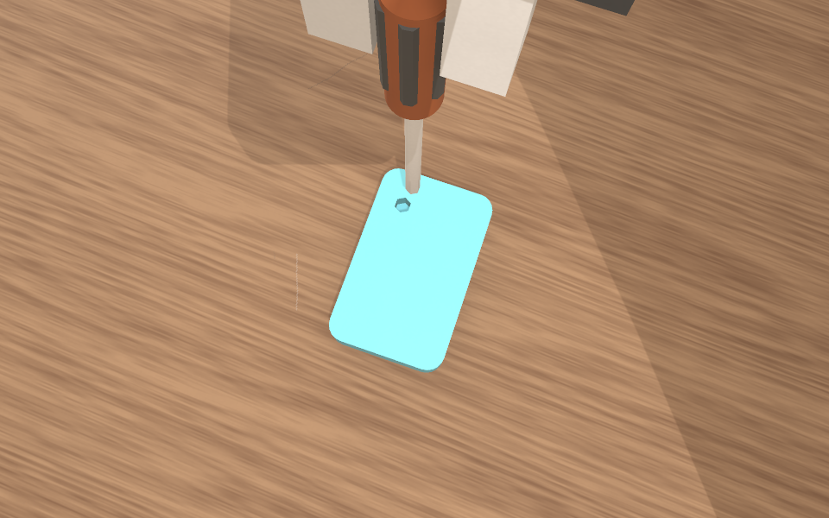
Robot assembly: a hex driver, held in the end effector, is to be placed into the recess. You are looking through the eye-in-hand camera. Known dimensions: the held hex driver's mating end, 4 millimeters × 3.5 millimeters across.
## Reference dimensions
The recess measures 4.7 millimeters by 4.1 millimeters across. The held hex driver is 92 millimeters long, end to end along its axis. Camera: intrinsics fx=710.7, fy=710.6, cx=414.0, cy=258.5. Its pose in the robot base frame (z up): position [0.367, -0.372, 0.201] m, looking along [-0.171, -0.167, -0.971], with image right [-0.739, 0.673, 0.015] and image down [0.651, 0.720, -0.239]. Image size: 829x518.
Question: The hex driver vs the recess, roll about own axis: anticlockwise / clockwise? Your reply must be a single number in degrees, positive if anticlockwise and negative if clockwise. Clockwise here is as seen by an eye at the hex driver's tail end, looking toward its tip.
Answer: 0

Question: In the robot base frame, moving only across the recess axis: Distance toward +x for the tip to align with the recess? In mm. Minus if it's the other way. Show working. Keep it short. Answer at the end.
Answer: Move to the right ≈ -2.7 mm, along [-0.73, 0.68, 0.00]
Move further from the camera ≈ -2.0 mm, along [-0.68, -0.73, 0.00]
x: -2.7 × -0.73 + -2.0 × -0.68 = 3.3 mm
Final answer: 3.3

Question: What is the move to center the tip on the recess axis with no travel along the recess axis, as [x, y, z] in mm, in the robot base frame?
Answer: [3.3, -0.4, 0.0]

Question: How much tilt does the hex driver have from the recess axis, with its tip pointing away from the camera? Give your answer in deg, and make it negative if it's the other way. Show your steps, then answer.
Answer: If it were straight, the hex driver would be seen about 20° from end-on
It's seen about 20° from end-on
Its tail end leans 20 - 20 = 0°
Final answer: 0

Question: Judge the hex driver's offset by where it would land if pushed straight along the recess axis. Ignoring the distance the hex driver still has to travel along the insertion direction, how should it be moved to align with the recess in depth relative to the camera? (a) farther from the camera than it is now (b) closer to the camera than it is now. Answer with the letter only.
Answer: b

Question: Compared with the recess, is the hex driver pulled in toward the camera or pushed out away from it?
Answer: Pushed out

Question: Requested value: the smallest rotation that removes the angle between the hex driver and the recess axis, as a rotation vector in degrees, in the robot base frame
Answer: [-1, 0, 0]

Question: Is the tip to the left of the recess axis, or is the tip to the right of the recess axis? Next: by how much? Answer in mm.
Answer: Right, 2.7 mm

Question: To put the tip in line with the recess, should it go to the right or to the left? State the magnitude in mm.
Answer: Left, 2.7 mm

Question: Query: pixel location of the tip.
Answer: (412, 188)

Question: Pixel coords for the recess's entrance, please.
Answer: (402, 205)

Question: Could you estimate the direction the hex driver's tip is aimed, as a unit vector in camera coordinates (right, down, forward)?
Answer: [-0.01, 0.25, 0.97]

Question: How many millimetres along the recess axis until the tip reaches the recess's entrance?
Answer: 9.0 mm
